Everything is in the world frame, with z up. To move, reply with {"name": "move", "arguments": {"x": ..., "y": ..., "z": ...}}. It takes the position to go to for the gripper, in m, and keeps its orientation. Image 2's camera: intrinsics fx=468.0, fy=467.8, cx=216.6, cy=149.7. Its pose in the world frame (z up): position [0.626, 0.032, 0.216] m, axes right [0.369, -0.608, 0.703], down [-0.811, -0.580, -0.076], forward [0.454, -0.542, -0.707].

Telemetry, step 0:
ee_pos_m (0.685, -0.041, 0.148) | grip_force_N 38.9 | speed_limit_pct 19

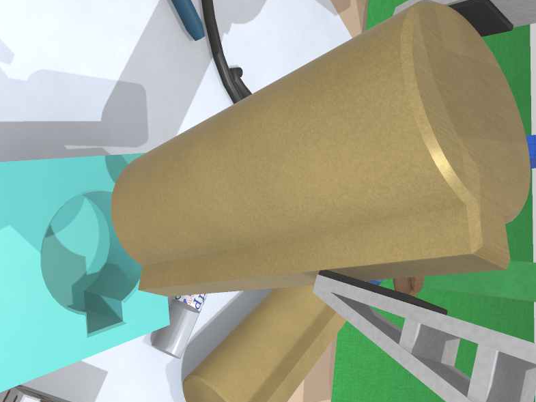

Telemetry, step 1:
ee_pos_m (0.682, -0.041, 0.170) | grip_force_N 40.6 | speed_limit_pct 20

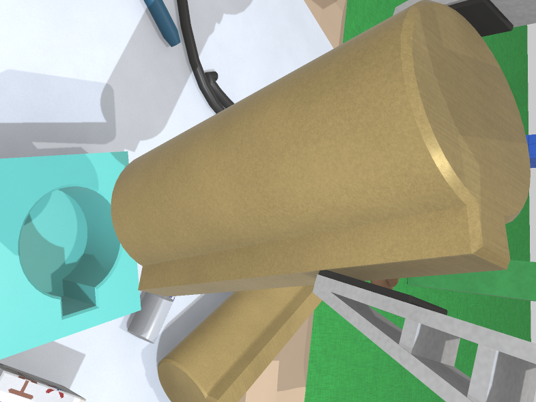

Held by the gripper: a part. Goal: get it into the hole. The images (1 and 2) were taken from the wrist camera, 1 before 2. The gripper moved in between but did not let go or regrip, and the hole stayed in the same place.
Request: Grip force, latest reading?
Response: 40.6 N

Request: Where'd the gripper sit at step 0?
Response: (0.685, -0.041, 0.148)
